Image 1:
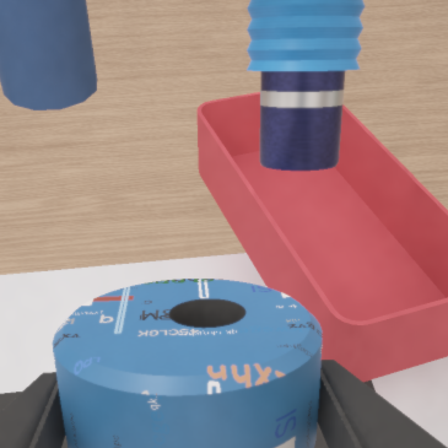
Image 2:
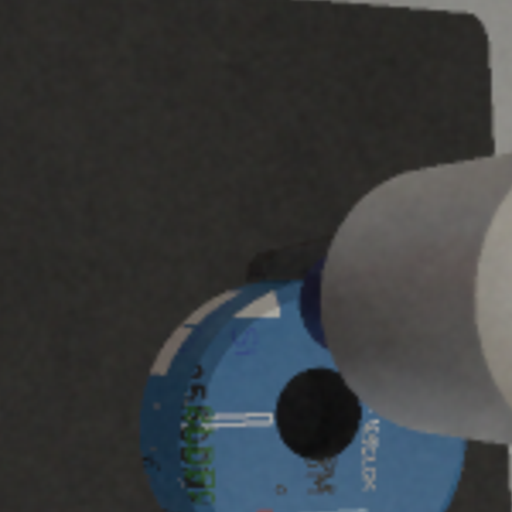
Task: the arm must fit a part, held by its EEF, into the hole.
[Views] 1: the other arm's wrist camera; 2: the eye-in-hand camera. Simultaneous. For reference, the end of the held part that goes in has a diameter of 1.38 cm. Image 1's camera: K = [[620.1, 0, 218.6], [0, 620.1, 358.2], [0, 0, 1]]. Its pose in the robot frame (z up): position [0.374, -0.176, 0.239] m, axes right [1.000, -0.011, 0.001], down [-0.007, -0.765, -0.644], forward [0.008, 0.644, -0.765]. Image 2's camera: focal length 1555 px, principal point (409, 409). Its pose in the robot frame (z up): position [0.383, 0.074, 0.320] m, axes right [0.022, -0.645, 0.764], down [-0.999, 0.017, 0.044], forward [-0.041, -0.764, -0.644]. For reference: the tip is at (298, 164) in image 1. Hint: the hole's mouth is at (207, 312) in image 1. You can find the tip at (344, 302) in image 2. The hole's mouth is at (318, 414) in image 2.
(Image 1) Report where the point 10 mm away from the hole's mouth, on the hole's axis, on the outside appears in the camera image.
(205, 259)
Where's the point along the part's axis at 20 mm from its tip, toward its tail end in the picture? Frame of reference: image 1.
(304, 35)
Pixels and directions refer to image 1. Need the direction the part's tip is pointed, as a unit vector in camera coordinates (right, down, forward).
[0.01, 0.90, 0.44]
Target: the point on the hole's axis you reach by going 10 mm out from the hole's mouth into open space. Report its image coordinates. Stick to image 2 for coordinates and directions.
(345, 418)
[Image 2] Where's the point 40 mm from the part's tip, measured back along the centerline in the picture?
(490, 300)
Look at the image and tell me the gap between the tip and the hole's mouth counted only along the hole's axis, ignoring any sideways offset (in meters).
0.0245 m
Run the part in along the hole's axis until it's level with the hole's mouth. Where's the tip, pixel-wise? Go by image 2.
(277, 302)
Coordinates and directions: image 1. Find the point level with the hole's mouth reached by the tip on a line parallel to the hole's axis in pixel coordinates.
(293, 296)
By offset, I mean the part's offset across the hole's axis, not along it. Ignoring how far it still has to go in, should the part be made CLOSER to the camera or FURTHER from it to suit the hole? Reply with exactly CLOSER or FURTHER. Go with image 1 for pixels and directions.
CLOSER
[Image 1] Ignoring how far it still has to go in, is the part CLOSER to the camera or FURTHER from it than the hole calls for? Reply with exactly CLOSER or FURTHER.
FURTHER
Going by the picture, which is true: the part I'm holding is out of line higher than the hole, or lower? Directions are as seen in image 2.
higher
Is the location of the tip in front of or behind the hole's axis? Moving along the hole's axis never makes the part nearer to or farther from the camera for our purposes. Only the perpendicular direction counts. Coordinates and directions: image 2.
In front
